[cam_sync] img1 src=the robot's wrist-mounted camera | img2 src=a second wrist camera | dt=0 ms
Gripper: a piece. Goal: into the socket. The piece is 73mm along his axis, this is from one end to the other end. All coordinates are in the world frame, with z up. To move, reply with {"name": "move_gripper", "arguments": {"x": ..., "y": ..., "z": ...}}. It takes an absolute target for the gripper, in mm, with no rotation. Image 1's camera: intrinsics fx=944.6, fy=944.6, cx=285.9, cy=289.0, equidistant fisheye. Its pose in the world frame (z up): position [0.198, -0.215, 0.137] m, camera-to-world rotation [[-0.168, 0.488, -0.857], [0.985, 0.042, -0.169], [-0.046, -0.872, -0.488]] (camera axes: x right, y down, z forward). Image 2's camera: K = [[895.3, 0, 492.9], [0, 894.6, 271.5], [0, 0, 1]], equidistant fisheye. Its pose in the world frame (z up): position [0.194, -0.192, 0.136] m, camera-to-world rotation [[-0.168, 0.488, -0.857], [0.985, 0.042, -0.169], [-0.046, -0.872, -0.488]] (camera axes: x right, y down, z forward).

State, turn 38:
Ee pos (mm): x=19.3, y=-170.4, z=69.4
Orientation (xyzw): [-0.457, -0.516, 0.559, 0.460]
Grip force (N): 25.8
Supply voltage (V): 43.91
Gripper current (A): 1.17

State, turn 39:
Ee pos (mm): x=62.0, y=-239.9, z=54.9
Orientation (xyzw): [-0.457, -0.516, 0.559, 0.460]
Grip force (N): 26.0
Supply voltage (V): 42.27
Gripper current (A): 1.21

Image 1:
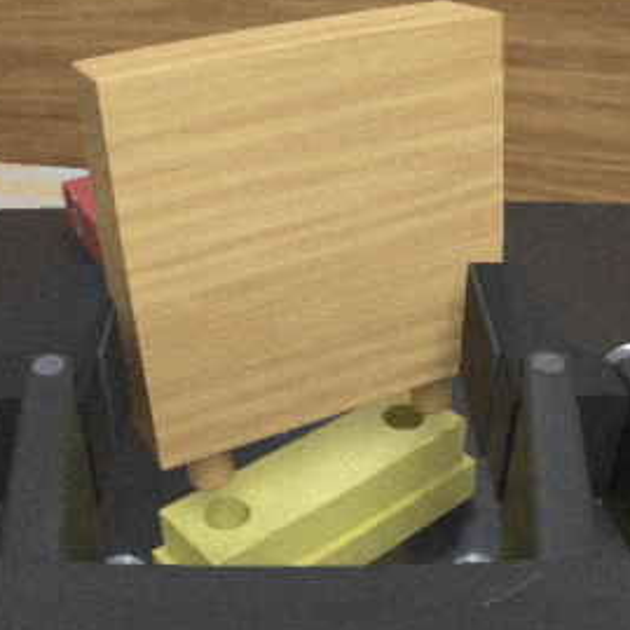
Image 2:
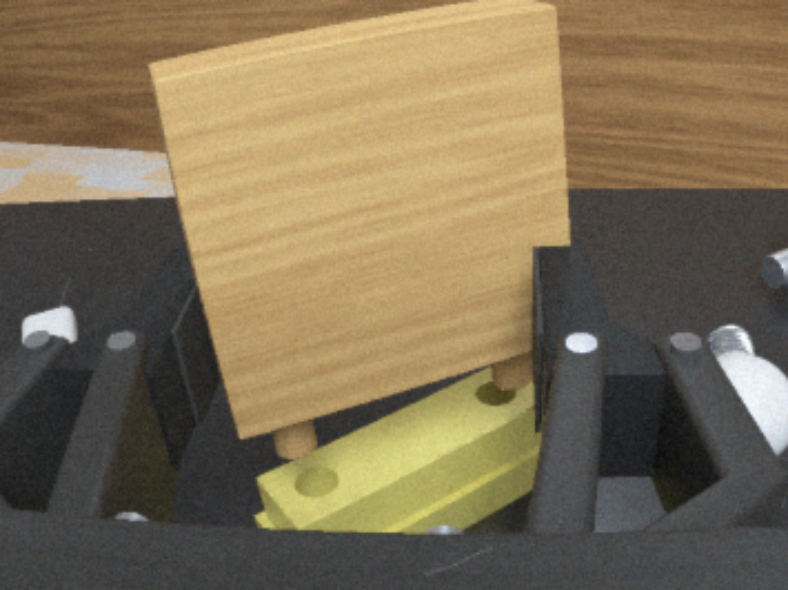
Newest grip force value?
26.0 N
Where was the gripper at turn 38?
x=19.3, y=-170.4, z=69.4
